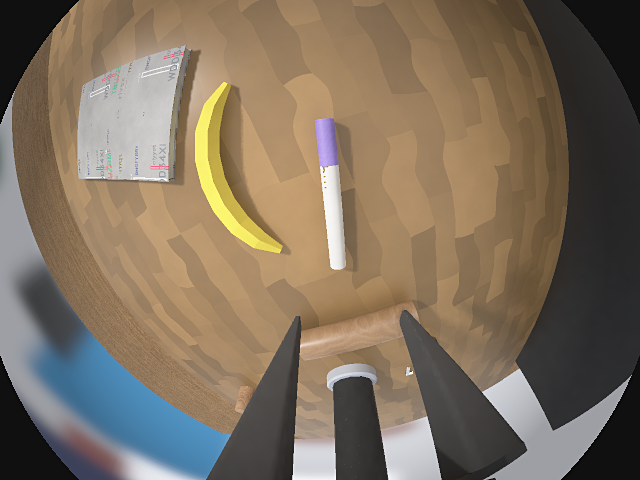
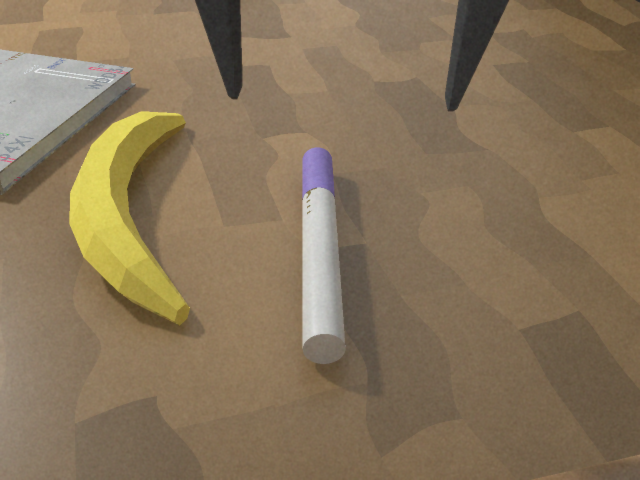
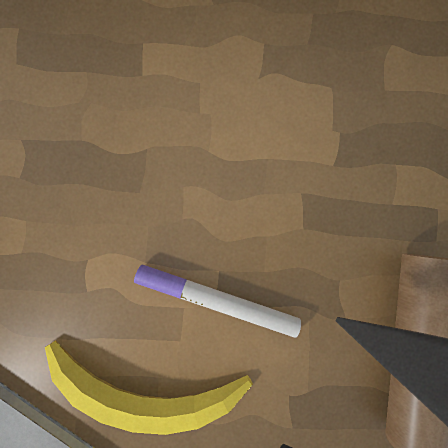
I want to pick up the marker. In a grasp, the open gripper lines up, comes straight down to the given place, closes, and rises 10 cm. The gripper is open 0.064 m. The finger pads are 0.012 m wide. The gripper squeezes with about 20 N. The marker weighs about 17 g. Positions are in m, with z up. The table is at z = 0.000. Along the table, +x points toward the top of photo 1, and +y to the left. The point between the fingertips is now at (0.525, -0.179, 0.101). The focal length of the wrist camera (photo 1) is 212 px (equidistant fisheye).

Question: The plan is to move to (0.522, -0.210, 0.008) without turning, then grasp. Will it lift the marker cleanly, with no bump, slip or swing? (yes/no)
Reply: no

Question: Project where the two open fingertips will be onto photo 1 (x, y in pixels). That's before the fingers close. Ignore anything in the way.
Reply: (338, 254) and (399, 252)

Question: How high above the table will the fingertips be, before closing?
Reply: 0.008 m

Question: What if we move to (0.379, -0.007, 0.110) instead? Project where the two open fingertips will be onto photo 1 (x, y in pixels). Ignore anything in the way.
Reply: (174, 387) and (216, 399)

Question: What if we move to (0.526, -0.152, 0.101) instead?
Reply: (258, 318) and (360, 317)
